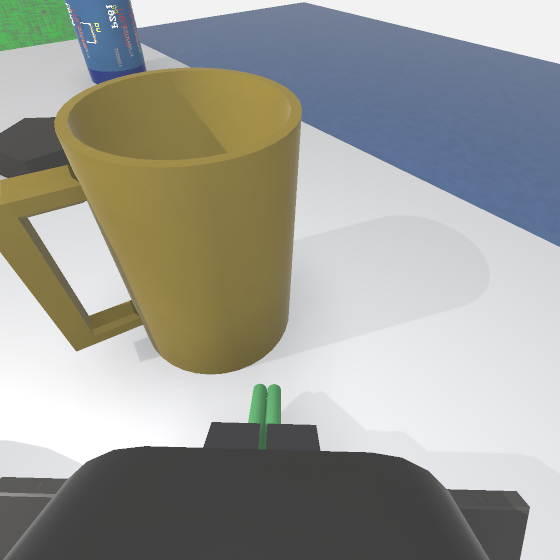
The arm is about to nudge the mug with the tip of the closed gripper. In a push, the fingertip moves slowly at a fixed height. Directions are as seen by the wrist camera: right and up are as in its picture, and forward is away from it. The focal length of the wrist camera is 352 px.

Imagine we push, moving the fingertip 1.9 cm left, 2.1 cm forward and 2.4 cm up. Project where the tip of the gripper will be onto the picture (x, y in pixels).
(227, 342)

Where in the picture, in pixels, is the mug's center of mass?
(194, 250)

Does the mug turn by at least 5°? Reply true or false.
false

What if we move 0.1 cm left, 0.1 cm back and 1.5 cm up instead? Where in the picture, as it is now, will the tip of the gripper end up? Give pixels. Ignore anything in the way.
(262, 373)

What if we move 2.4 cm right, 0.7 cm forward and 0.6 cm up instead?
(323, 389)
